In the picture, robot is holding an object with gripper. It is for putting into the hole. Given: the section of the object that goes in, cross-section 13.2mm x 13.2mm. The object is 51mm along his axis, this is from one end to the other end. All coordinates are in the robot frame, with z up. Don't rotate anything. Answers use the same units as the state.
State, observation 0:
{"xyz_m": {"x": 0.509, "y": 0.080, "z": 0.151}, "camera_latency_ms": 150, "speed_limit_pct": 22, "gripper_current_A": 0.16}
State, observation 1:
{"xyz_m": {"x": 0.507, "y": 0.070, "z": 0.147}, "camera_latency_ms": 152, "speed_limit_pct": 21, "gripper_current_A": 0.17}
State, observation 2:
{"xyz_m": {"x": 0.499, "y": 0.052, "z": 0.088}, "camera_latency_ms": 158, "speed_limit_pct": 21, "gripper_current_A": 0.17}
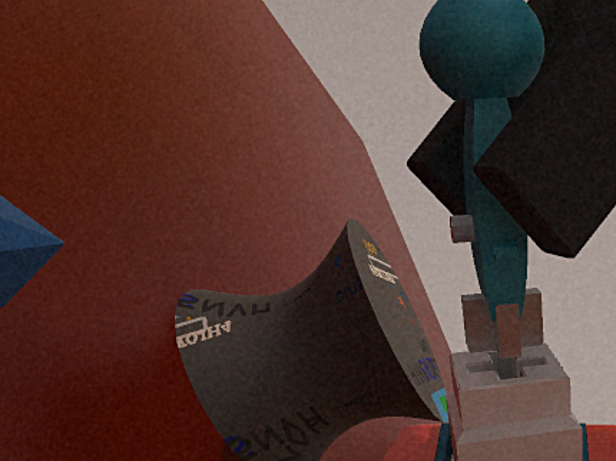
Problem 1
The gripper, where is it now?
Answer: {"x": 0.499, "y": 0.052, "z": 0.088}
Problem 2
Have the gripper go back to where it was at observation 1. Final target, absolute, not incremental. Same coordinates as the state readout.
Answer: {"x": 0.507, "y": 0.070, "z": 0.147}
